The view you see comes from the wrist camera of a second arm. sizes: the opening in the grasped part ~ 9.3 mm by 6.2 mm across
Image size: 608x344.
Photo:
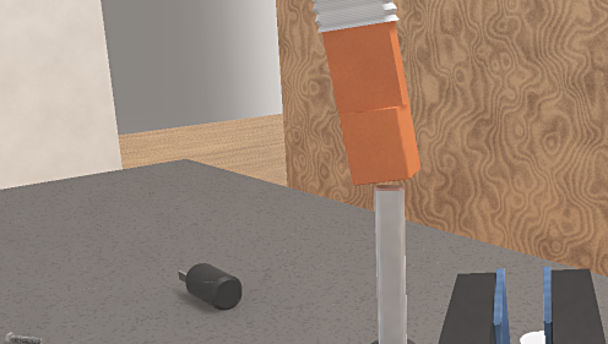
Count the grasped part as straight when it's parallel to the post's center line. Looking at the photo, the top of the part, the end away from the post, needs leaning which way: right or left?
right
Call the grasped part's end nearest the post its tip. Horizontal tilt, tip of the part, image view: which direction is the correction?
Left
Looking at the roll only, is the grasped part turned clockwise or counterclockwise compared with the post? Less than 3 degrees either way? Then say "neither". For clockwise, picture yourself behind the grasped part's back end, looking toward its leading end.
Clockwise
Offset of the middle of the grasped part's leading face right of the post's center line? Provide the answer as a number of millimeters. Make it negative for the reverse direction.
-0.4
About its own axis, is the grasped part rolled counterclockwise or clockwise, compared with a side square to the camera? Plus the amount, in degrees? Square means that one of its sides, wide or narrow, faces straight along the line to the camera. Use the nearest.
18 degrees clockwise
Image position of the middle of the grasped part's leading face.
x=387, y=177
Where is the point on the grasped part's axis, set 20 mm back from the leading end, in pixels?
x=374, y=109
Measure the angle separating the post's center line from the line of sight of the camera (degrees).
76
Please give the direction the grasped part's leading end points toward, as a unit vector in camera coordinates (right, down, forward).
[0.15, 0.94, 0.29]
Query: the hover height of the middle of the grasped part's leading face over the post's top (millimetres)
2.3
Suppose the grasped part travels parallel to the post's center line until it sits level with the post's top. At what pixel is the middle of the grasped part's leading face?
x=387, y=184
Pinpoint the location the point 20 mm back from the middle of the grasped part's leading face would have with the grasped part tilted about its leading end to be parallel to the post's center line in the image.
x=386, y=108
